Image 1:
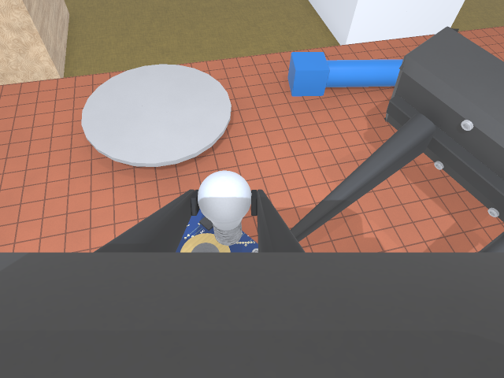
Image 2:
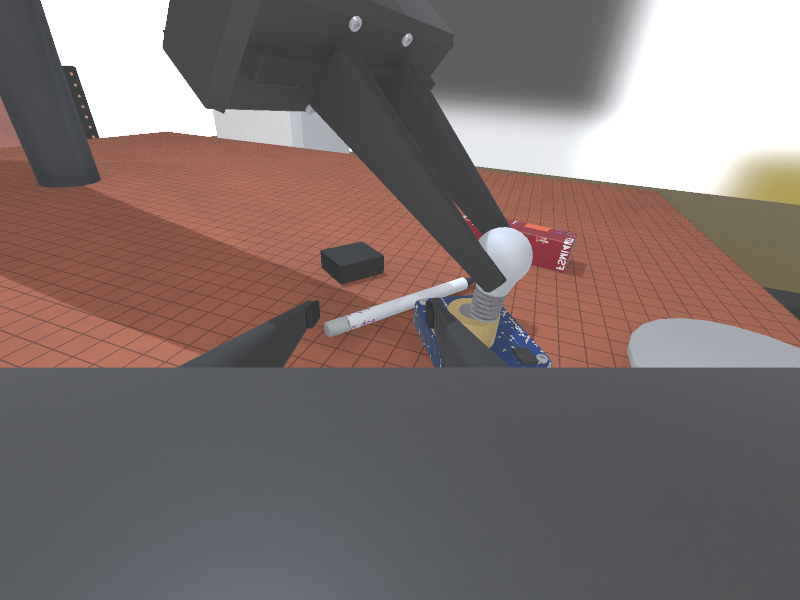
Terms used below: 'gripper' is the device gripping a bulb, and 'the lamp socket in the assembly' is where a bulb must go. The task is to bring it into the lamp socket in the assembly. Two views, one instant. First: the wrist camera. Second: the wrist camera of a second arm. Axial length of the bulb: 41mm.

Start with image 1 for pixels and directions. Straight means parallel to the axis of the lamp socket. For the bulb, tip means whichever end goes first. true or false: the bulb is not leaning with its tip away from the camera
true
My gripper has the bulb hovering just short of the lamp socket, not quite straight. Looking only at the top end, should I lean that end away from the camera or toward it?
Toward the camera.
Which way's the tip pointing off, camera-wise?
Toward the camera.
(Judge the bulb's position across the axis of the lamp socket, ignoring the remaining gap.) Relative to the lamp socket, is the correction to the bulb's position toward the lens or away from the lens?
Toward the lens
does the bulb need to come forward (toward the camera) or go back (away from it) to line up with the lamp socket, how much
forward, 6.6 mm
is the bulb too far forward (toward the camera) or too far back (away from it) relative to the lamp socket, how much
too far back, 6.6 mm
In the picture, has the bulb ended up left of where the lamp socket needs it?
No
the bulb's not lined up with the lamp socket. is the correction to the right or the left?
to the left
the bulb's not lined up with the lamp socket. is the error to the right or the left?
to the right
